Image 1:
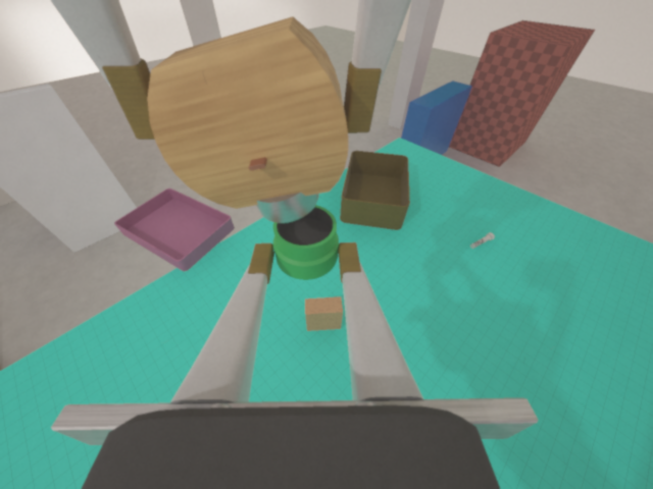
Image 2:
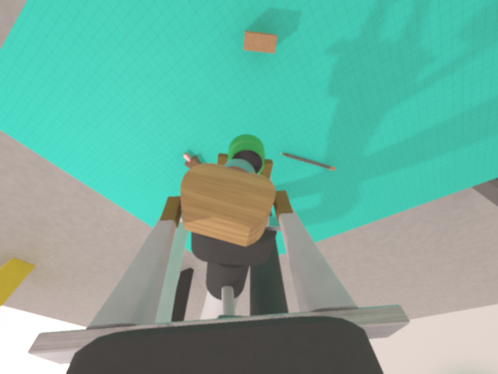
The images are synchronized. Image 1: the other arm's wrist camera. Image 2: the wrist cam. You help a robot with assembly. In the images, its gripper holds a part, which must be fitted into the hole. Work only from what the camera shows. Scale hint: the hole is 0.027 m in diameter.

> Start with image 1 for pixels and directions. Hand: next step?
Tilt the part's tail end 12 degrees right, pivoting on its leading end. Move the part 6.0 mm right. Then push it straight in.
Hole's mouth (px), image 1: (305, 224)
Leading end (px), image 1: (289, 202)
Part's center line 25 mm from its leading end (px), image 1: (268, 150)
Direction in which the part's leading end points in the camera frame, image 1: [0.22, 0.64, 0.73]
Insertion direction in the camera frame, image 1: [0.00, 0.67, 0.75]
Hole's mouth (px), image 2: (246, 163)
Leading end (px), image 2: (239, 172)
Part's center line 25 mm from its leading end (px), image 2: (231, 192)
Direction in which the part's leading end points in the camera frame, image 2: [0.21, -0.59, 0.78]
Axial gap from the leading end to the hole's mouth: 13.8 mm
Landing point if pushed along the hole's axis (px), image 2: (239, 163)
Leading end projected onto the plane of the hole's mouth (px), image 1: (292, 224)

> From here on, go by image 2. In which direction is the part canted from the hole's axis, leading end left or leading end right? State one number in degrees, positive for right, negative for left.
12

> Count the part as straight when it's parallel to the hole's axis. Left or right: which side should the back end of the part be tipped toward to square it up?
Right
